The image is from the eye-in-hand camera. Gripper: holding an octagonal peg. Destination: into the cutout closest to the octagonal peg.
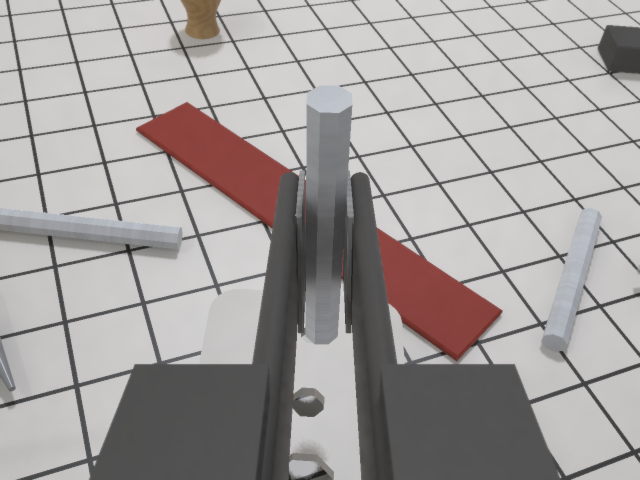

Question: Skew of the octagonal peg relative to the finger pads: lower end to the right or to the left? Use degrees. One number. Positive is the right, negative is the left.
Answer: -1
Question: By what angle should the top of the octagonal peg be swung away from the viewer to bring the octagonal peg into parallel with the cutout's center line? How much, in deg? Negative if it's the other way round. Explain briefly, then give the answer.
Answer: Lower end at x=321, y=331
50 mm back along its center line: x=327, y=155
If it were straight, that would be at x=343, y=152
The difference has a component of 4.9 px toward the viewer
At about 3.81 px/mm, that's 4.9 / 3.81 = 1.3 mm
Its top leans asin(1.3 / 50) = 1° that way, so its lower end points away from the viewer
Answer: 1
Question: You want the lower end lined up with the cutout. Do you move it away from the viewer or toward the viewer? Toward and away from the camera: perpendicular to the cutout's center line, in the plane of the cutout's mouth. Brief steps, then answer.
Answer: Lower end at x=321, y=331, cutout at x=307, y=402
Gap along the axis ≈ 28.0 mm
Pushed straight in, it lands at x=313, y=399
Its miss has a component of 3.4 px away from the viewer
Scale that way ≈ 3.57 px/mm
Offset = 3.4 / 3.57 = 1.0 mm
Answer: toward
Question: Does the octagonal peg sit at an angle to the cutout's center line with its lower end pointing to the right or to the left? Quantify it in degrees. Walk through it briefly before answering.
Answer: Lower end at x=321, y=331
50 mm back along its center line: x=327, y=155
If it were straight, that would be at x=343, y=152
The difference has a component of 15.8 px to the left
At about 6.01 px/mm, that's 15.8 / 6.01 = 2.6 mm
Its top leans asin(2.6 / 50) = 3° that way, so its lower end points to the right
Answer: right, 3°
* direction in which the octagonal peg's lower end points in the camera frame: [-0.02, 0.68, 0.73]
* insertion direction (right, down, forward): [-0.08, 0.69, 0.72]
